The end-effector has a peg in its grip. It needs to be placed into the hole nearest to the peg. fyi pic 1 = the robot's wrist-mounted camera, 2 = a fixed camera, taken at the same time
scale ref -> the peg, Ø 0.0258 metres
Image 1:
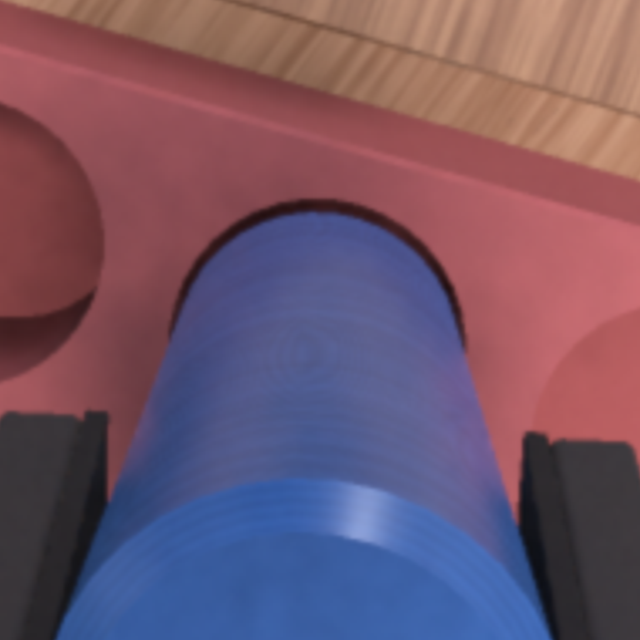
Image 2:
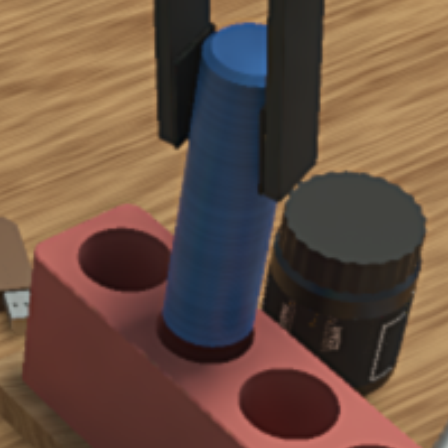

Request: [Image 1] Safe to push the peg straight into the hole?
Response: Yes. It's lined up and straight, so push it straight in.
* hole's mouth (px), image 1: [316, 345]
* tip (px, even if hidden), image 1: [316, 348]
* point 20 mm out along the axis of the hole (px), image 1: [315, 394]
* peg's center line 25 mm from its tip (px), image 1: [314, 412]
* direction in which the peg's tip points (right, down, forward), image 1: [0.05, -0.09, 1.00]
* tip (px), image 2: [207, 319]
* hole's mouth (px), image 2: [205, 329]
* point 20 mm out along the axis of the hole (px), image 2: [214, 276]
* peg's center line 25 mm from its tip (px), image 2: [219, 252]
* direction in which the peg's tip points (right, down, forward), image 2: [-0.03, 0.68, 0.73]
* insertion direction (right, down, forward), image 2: [-0.03, 0.68, 0.73]
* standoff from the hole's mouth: 3.5 mm
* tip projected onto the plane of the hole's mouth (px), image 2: [206, 328]
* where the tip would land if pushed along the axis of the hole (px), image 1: [316, 340]
